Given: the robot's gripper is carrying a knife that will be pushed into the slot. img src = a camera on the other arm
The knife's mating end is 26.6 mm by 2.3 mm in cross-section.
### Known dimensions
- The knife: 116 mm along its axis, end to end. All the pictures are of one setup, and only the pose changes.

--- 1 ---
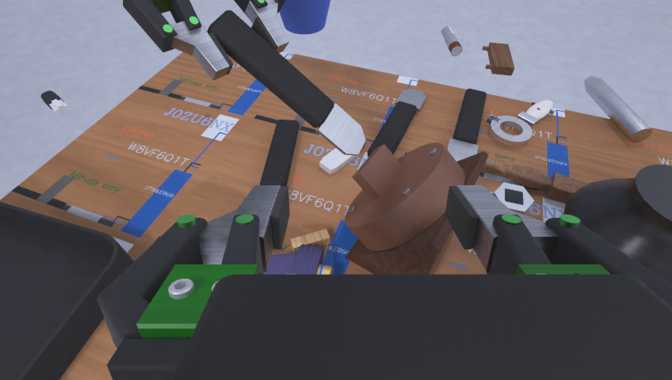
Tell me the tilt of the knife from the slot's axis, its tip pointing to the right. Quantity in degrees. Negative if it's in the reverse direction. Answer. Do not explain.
+8
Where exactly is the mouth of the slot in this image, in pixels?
[368, 160]
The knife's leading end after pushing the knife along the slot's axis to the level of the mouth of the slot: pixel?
[371, 159]

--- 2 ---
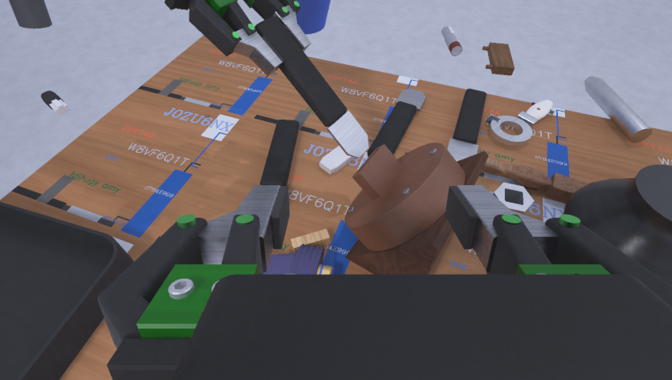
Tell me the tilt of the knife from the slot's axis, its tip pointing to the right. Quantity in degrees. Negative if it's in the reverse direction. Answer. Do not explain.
-2
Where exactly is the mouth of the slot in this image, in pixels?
[368, 160]
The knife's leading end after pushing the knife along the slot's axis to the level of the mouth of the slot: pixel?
[365, 154]

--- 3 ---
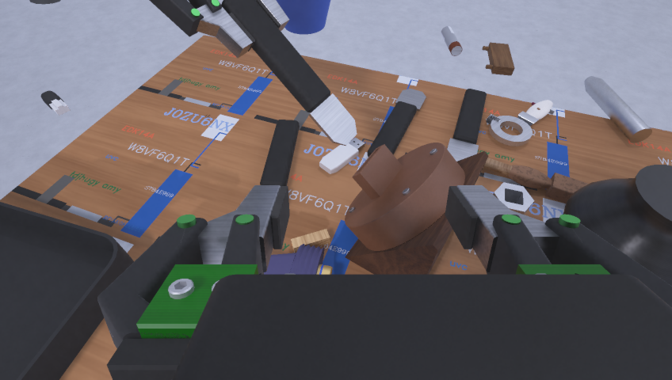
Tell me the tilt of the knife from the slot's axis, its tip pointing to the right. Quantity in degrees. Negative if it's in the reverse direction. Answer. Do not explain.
0
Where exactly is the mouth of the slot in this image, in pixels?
[368, 160]
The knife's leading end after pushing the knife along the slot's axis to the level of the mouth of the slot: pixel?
[368, 160]

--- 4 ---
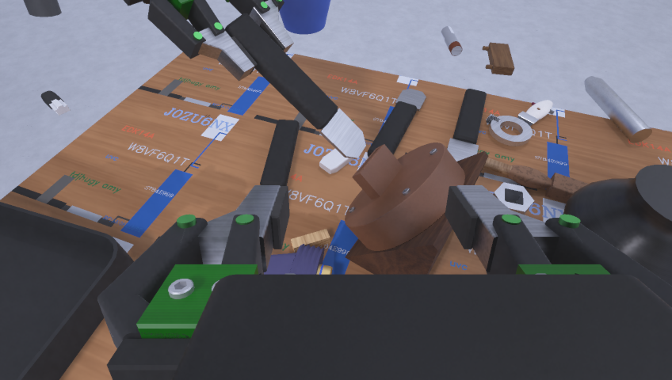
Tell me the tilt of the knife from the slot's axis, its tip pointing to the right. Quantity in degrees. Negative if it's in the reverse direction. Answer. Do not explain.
+5
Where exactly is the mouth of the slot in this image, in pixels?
[368, 160]
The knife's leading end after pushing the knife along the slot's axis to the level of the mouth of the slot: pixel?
[367, 159]

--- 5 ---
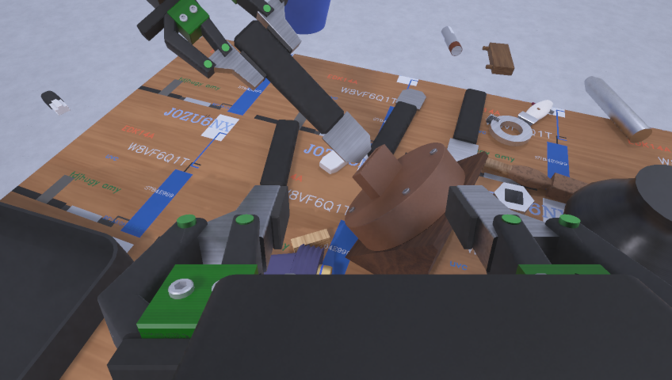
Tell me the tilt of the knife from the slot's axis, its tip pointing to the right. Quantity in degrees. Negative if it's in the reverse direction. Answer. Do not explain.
+4
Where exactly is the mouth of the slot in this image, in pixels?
[368, 160]
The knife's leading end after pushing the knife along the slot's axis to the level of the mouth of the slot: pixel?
[366, 158]

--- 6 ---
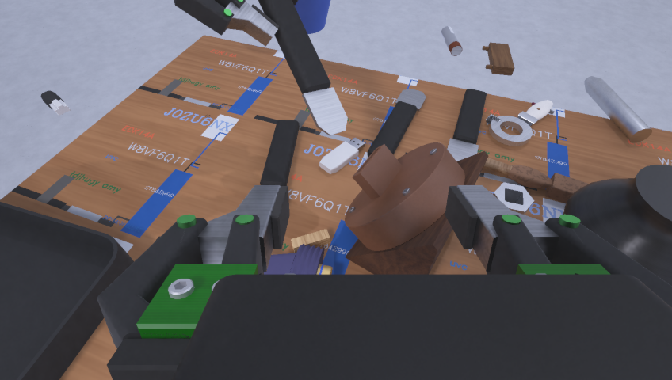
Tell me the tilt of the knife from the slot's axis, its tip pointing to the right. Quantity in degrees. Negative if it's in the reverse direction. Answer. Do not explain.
-15
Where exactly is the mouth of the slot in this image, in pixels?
[368, 160]
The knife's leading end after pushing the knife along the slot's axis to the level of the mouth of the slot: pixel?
[364, 164]
